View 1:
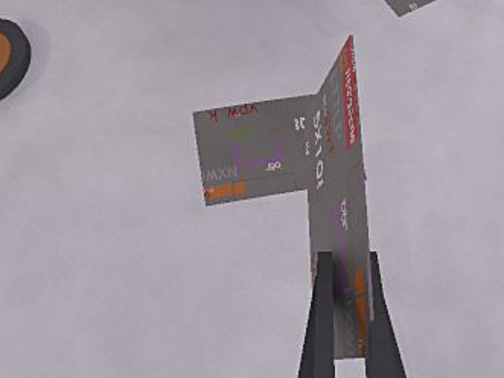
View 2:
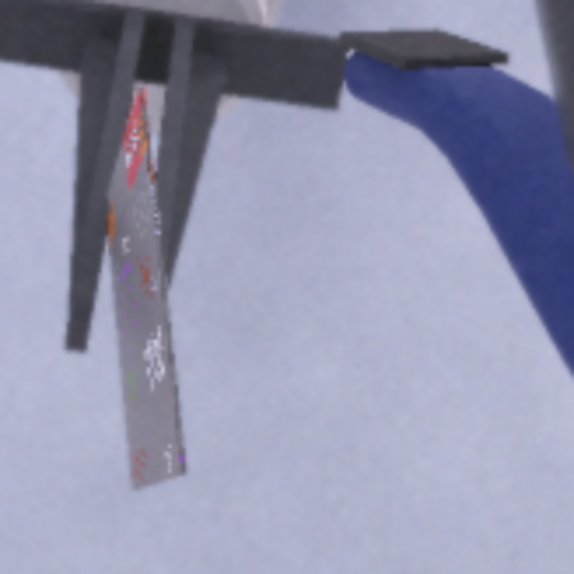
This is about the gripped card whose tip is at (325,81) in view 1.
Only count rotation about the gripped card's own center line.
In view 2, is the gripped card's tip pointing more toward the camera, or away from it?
Toward
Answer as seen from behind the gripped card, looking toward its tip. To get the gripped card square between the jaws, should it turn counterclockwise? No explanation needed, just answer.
Yes
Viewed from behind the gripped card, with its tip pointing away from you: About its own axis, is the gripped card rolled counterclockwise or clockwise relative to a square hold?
Clockwise
